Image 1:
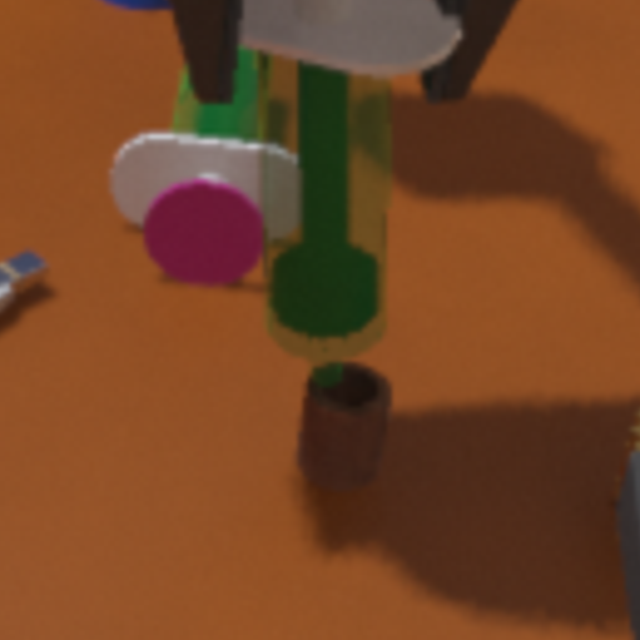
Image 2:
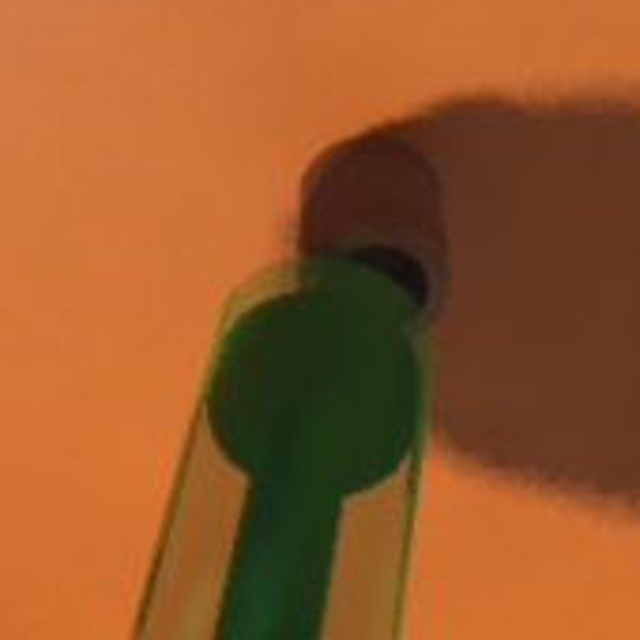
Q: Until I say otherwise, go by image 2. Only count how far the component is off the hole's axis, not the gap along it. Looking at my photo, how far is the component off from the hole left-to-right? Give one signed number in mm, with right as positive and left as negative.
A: -3.2 mm
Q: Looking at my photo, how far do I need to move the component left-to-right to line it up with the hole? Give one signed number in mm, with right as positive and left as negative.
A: +3.2 mm
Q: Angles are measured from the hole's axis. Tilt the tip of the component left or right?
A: Left
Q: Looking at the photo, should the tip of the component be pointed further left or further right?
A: It should be pointed further left.
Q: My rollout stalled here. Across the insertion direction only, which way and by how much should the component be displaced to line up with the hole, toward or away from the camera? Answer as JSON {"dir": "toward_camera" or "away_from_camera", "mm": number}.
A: {"dir": "away_from_camera", "mm": 2.2}
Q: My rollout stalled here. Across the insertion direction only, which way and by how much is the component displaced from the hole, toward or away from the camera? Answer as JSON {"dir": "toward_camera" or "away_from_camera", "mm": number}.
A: {"dir": "toward_camera", "mm": 2.2}
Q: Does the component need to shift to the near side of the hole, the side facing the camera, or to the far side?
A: far
